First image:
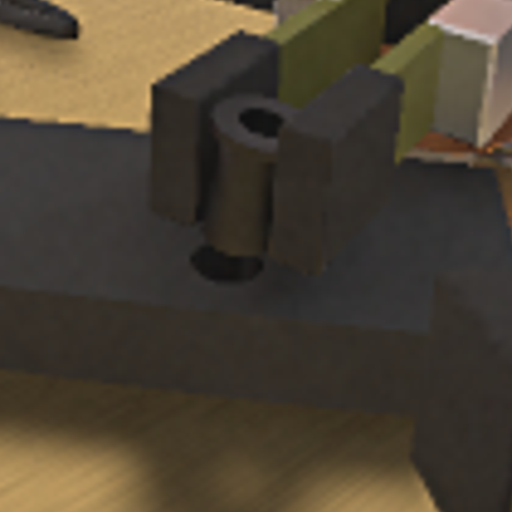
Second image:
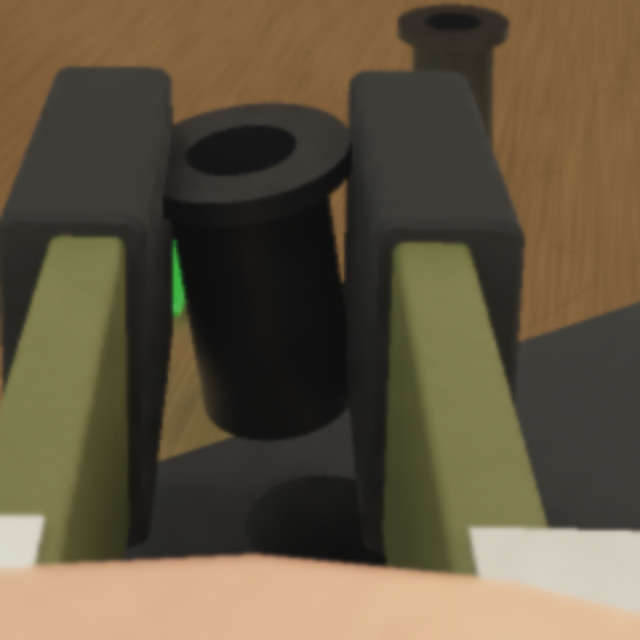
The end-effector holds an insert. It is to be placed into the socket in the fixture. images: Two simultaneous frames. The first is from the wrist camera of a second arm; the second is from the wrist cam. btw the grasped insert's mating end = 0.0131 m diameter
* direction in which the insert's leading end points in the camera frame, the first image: [-0.10, 0.82, 0.56]
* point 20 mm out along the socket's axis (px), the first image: (237, 168)
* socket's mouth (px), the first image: (226, 262)
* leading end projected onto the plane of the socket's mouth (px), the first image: (231, 280)
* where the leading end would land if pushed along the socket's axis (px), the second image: (282, 493)
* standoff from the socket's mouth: 10.0 mm
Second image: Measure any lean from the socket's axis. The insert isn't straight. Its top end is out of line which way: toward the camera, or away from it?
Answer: toward
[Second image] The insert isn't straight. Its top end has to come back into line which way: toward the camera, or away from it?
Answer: away
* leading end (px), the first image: (236, 233)
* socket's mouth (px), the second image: (325, 525)
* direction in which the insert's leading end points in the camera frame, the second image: [0.15, 0.94, 0.30]
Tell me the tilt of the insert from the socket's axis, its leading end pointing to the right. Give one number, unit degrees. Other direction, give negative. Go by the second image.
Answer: 6
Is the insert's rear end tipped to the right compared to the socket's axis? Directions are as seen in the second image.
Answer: no
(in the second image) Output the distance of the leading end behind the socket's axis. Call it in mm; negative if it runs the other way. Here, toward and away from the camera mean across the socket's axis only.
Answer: 4.2
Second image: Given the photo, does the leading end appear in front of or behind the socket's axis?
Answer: behind
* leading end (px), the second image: (279, 392)
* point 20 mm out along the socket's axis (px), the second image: (321, 312)
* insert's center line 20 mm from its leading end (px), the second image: (246, 181)
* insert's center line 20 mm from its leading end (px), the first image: (260, 137)
